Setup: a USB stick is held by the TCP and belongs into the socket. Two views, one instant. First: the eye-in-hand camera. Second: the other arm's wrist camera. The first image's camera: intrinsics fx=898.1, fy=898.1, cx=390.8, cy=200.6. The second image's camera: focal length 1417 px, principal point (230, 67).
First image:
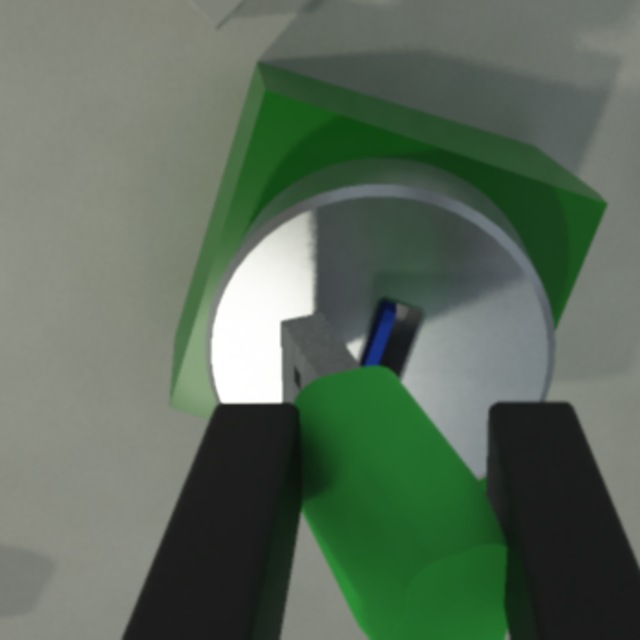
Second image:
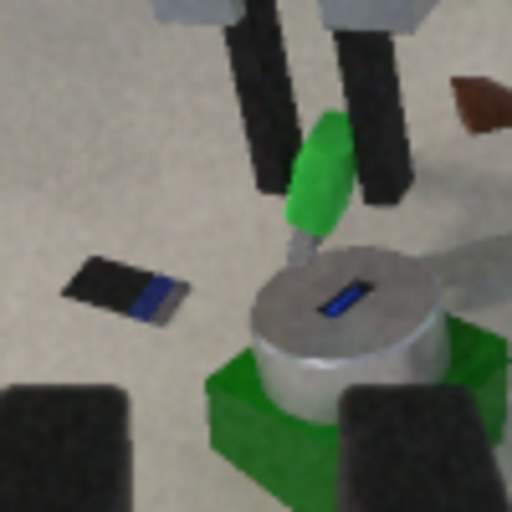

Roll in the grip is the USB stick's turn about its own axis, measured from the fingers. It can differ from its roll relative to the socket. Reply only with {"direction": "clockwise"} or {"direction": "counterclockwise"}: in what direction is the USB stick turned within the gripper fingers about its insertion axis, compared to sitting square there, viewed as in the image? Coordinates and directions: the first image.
{"direction": "clockwise"}
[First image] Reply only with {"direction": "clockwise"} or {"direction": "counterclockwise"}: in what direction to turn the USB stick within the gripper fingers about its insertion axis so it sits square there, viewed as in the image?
{"direction": "counterclockwise"}
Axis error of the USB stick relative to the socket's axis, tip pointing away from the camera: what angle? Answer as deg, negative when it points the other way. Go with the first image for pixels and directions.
-5
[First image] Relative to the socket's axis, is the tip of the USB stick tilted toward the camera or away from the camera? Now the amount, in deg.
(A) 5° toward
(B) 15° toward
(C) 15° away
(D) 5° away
A
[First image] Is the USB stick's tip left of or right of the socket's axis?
left
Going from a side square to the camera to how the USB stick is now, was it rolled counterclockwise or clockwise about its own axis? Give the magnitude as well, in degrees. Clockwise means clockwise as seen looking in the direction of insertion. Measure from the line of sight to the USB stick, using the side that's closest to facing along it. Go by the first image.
clockwise, 26°
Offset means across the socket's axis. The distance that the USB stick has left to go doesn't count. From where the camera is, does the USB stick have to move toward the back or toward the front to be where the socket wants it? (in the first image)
back
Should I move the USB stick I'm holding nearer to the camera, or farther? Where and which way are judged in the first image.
I should move it farther.
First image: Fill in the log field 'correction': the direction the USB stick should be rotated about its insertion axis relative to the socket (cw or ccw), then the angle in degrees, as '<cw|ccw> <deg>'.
cw 19
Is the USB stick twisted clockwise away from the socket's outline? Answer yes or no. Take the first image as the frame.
No
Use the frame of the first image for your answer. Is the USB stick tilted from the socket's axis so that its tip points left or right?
left
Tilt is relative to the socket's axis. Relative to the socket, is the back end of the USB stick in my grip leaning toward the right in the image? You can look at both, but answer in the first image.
Yes
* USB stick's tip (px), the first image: (301, 366)
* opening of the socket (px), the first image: (384, 354)
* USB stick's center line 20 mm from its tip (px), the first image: (378, 489)
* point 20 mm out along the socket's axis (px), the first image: (383, 445)
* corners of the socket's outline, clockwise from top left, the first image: (381, 298), (423, 311), (388, 408), (347, 395)
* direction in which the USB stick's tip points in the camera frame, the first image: [-0.40, -0.36, 0.84]
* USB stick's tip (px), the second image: (307, 246)
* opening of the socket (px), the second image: (346, 298)
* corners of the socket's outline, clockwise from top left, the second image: (316, 310), (357, 279), (375, 286), (334, 318)
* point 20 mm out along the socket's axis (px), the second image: (330, 216)
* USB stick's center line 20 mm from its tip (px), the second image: (323, 182)
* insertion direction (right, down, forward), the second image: [0.19, 0.88, 0.43]
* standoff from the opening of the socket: 10 mm
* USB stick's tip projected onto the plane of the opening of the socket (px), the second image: (315, 284)
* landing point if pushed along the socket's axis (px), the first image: (309, 330)
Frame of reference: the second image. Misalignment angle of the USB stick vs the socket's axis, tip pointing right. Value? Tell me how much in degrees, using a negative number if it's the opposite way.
-16
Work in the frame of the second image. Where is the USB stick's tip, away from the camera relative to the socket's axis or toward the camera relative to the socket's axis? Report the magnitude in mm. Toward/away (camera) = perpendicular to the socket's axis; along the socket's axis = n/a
away, 7 mm
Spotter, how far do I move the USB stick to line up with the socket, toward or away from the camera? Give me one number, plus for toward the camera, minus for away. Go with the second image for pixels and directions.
+7 mm
